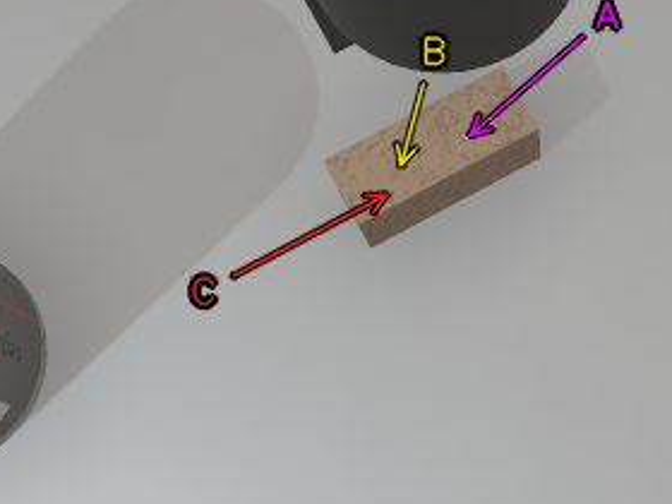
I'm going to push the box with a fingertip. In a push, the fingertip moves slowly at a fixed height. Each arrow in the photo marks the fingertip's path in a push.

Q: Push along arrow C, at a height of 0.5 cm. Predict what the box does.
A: It slides along with almost no turn.

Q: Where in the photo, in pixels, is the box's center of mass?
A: [435, 159]

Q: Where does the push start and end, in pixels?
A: From [233, 276] to [386, 195]
